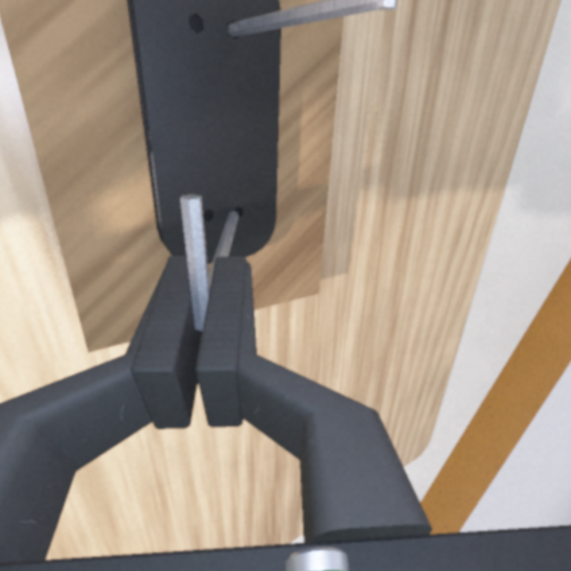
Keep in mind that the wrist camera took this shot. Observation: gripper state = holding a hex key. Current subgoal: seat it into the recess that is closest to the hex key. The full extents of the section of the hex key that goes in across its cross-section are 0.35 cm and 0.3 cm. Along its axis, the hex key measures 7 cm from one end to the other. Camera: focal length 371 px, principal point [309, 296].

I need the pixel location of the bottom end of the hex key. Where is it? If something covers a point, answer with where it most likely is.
[233, 215]
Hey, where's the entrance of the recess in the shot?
[238, 212]
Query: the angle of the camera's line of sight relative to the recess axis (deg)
28°
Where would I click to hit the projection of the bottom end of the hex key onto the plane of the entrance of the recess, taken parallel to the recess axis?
[231, 213]
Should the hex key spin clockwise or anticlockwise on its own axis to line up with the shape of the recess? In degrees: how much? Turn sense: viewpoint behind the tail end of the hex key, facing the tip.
Hard to tell from this view: probably between 9° clockwise and 26° anticlockwise. A closer look or another angle would help.
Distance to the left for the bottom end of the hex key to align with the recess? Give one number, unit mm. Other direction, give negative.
-2.8
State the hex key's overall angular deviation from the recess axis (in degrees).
29°
